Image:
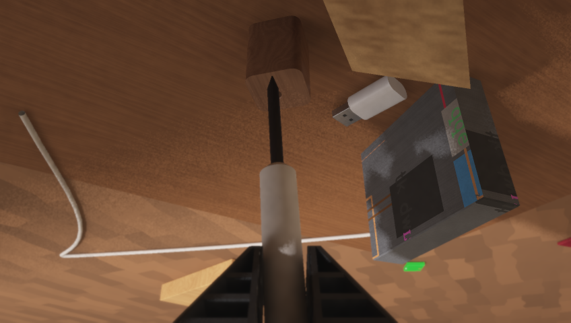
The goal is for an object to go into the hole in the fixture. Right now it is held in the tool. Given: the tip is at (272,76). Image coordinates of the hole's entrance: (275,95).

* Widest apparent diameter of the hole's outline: 12 px
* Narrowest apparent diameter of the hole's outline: 8 px
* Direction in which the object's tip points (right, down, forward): [-0.06, -0.84, 0.53]
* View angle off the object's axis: 47°
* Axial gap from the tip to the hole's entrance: 4.4 mm
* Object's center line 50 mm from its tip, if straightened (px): (270,197)
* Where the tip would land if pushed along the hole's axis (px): (272,67)
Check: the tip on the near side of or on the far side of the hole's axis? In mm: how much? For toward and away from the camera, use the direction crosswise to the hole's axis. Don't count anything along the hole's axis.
Near side, 15.8 mm
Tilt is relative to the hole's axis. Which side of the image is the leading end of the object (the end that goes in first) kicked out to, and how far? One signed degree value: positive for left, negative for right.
3°
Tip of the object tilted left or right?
Left
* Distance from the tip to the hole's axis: 15.8 mm
